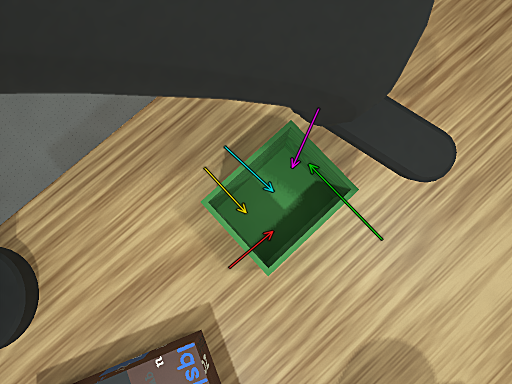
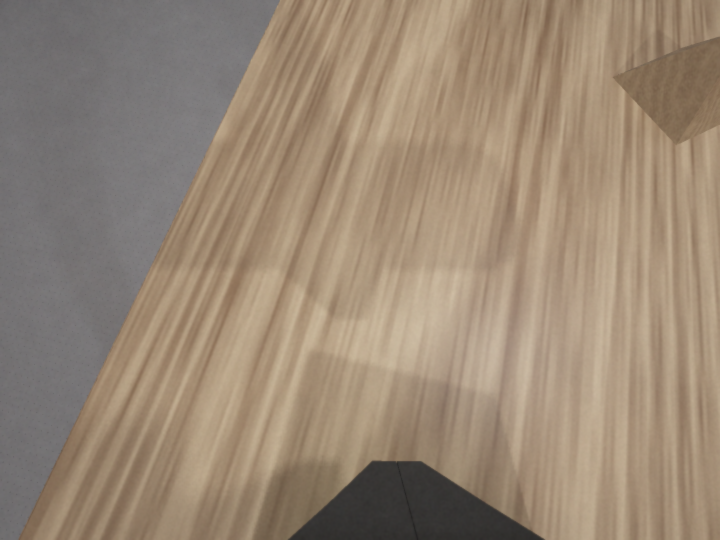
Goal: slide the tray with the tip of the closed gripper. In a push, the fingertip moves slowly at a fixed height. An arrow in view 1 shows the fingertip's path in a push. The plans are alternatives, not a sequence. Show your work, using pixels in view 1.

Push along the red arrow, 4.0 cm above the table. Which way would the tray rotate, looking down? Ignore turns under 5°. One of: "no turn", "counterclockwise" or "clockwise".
Center of mass: [277, 200]
Path: [229, 267] to [272, 231]
Looking along the push, its line passes 1.7 cm right of the center of mass.
Pushing on the right turns it counterclockwise.
Answer: counterclockwise

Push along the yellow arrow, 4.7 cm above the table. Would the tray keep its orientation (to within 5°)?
Center of mass: [277, 200]
Path: [204, 168] to [245, 212]
Looking along the push, its line passes 2.6 cm right of the center of mass.
Pushing on the right turns it counterclockwise.
Answer: No
